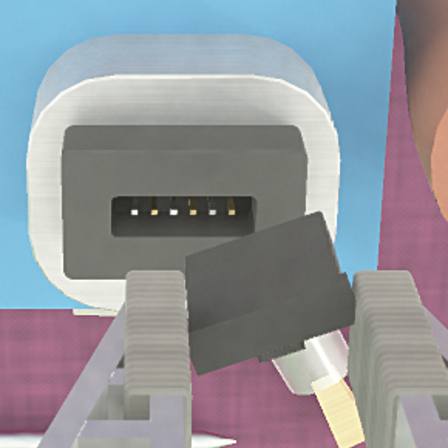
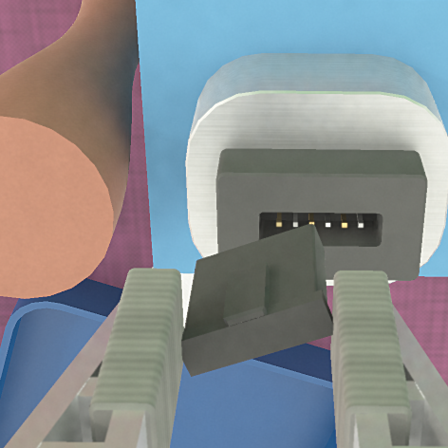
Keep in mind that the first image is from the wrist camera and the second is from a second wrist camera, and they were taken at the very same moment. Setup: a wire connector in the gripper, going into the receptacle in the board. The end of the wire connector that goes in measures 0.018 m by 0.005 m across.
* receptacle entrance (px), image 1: (183, 217)
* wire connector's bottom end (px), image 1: (257, 250)
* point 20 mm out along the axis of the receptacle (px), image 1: (188, 286)
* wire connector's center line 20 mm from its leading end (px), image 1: (271, 325)
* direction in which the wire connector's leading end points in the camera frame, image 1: [0.00, -0.41, 0.91]
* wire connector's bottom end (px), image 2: (259, 255)
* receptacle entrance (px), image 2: (320, 229)
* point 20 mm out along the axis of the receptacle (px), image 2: (324, 301)
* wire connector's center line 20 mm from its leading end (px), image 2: (255, 335)
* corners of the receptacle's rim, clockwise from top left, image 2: (258, 211), (383, 213), (381, 246), (258, 245)
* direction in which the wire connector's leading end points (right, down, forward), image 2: [0.01, -0.49, 0.87]
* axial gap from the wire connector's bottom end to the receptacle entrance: 9 mm
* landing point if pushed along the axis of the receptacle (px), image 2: (261, 225)
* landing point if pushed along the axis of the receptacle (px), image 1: (252, 220)

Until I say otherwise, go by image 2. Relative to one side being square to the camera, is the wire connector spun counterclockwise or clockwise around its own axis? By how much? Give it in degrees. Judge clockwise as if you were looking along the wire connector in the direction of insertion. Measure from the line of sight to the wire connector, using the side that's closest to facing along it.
counterclockwise, 24°

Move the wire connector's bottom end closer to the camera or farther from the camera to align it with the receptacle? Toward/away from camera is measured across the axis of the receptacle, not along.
farther

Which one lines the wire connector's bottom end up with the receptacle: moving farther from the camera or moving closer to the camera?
farther

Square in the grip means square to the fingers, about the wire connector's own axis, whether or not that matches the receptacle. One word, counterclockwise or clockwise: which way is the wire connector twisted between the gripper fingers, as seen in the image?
counterclockwise

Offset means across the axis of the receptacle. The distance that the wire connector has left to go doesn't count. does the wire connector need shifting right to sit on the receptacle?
yes

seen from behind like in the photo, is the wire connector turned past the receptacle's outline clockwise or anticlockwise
anticlockwise

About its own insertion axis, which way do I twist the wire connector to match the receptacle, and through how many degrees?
Clockwise, through 21 degrees.

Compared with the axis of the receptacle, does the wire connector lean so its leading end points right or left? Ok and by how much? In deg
0°

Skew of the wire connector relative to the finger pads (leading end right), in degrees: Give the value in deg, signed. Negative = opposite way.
0

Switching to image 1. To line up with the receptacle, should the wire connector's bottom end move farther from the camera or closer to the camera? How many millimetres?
closer, 2 mm

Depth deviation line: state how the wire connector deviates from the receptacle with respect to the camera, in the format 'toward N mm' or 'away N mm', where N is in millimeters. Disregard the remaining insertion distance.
away 2 mm
